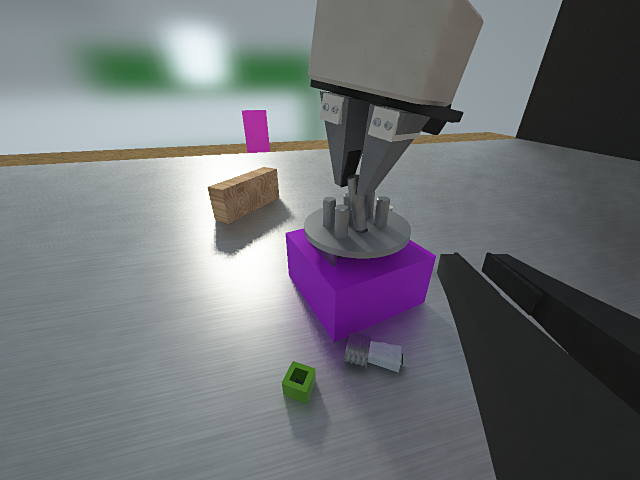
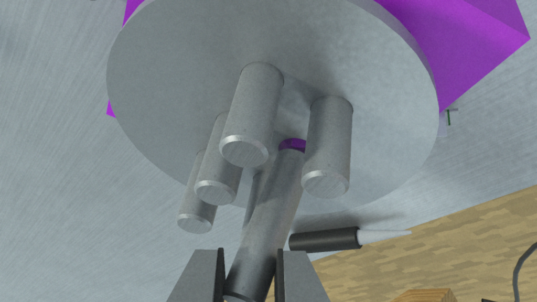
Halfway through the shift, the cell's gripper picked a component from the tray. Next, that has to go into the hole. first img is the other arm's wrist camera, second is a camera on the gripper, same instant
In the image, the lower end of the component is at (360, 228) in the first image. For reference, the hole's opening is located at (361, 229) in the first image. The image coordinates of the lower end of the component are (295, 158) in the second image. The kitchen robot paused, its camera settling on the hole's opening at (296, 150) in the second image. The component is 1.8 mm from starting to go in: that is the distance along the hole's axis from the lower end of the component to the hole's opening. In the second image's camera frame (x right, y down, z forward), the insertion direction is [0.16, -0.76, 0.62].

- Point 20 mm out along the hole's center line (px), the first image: (363, 208)
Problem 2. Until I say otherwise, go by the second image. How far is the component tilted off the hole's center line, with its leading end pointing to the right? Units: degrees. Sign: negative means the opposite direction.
10
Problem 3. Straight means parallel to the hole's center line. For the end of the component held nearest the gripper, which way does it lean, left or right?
left
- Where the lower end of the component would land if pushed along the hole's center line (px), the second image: (296, 153)
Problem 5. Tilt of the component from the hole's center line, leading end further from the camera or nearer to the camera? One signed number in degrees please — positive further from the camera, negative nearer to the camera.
-4
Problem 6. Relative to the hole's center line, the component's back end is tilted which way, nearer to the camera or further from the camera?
Further
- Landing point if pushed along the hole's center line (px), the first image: (360, 230)
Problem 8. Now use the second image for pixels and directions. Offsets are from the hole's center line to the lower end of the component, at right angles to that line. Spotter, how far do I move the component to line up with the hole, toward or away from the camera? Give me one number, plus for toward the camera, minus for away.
+2 mm
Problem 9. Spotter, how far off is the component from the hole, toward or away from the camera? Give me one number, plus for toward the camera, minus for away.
-2 mm
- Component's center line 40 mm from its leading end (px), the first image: (354, 184)
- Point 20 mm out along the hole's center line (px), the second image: (288, 205)
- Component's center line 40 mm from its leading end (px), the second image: (249, 279)
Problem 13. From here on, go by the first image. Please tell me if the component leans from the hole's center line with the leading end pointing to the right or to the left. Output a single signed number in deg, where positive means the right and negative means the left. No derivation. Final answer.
11
